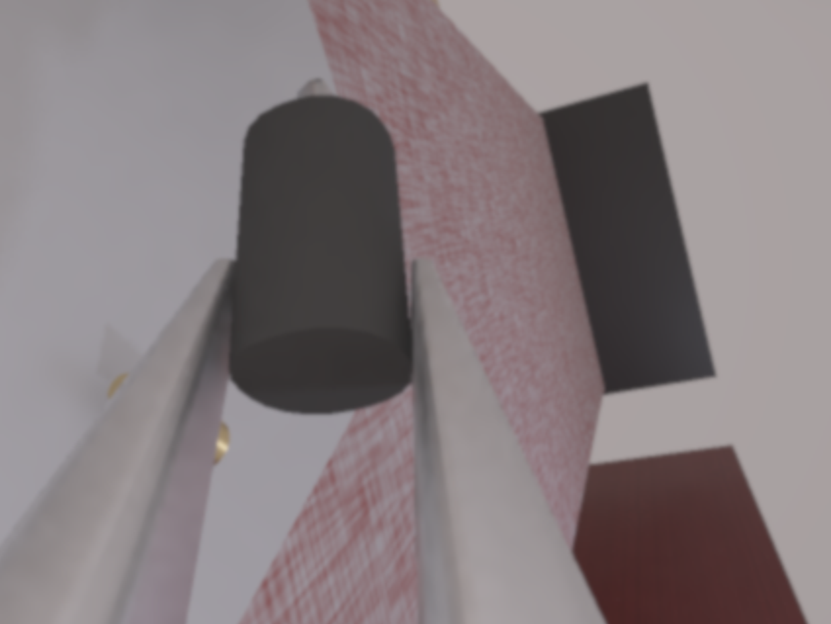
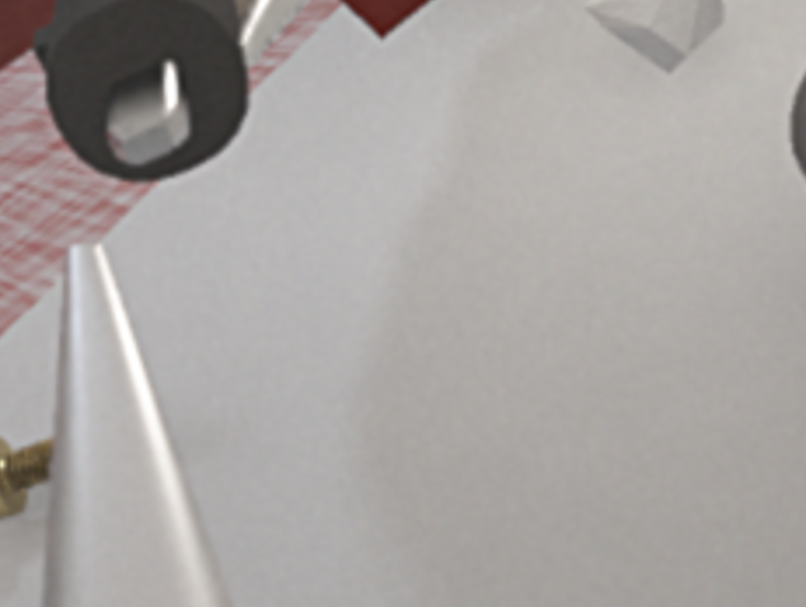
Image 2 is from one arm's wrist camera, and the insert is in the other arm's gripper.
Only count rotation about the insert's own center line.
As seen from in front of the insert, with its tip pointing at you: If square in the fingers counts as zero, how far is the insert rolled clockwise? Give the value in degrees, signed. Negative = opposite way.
22
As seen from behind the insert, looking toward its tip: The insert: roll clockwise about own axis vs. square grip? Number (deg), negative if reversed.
-22
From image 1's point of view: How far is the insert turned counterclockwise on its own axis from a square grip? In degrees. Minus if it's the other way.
22
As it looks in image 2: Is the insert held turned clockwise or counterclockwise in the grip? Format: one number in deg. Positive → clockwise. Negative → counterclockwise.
22
